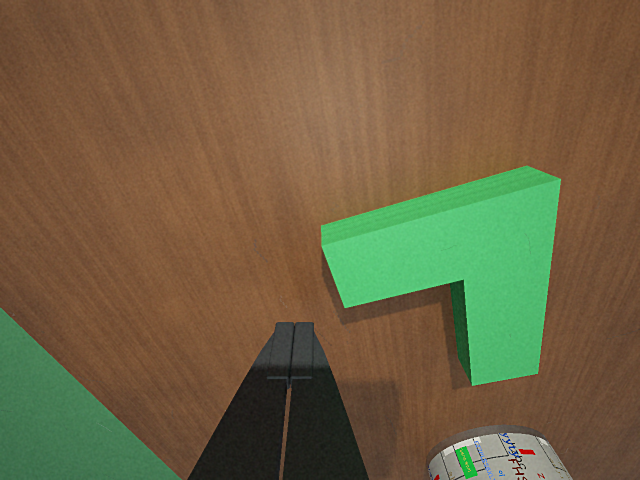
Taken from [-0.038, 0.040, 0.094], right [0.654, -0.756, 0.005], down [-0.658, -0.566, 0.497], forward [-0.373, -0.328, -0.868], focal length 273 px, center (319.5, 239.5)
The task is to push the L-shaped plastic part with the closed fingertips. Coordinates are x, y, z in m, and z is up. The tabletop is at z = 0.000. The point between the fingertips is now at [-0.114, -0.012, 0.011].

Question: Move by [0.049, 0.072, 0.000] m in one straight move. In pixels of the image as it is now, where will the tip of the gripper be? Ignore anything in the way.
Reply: [198, 110]

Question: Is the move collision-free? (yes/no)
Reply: yes

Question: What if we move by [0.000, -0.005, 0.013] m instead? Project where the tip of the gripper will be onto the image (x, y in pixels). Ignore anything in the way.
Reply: [303, 358]

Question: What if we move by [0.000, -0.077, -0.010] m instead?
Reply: [406, 377]
